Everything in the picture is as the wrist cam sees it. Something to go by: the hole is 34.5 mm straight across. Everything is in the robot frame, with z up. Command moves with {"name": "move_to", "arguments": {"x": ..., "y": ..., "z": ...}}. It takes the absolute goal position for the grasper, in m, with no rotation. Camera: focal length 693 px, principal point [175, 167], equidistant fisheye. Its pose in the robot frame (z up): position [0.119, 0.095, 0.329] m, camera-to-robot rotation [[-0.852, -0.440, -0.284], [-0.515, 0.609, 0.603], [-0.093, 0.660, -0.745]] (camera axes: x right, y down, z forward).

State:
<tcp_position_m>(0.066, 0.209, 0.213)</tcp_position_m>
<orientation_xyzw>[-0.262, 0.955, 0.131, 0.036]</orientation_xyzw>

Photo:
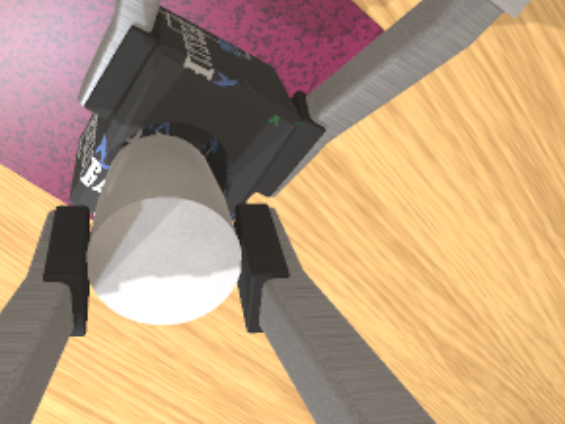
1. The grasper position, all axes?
(0.066, 0.209, 0.213)
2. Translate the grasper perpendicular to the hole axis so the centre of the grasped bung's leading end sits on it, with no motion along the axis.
{"name": "move_to", "arguments": {"x": 0.064, "y": 0.207, "z": 0.212}}
